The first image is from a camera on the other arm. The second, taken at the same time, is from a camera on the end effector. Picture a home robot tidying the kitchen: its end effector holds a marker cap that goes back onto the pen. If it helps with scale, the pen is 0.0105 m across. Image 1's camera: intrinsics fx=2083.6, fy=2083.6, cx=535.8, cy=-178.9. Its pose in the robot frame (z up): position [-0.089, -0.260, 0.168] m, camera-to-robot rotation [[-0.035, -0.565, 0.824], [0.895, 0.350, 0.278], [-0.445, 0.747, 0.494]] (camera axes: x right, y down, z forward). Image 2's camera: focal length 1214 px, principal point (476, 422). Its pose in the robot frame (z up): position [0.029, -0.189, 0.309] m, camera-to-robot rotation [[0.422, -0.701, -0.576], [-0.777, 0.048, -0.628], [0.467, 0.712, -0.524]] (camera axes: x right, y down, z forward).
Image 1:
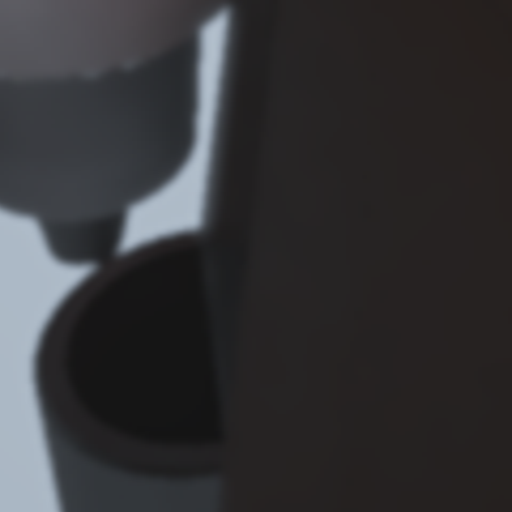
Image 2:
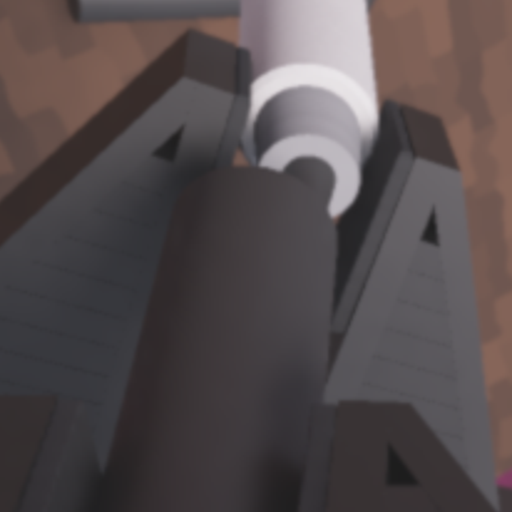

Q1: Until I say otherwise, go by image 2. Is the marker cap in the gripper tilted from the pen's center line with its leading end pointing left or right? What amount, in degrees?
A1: Right, 5°
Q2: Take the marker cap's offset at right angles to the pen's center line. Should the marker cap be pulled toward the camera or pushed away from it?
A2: pushed
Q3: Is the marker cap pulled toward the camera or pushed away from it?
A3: pulled
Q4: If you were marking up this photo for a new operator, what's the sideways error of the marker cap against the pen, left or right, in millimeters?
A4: Left, 4.8 mm
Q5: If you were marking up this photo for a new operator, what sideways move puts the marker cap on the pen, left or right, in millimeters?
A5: Right, 4.8 mm
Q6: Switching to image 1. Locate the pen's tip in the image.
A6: (85, 239)
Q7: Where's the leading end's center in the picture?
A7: (205, 338)
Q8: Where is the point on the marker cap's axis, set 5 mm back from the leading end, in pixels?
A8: (217, 422)
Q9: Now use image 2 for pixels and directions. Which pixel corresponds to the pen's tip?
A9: (309, 212)
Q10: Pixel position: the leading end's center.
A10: (254, 234)
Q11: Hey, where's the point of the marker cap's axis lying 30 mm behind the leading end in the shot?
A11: (211, 485)
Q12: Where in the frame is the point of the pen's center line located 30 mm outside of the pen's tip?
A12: (316, 445)
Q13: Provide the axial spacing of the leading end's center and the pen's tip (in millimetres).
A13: 4.7 mm
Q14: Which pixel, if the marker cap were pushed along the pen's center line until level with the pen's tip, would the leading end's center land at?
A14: (255, 204)
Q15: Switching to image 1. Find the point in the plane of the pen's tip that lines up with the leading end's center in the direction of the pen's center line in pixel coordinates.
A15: (202, 257)
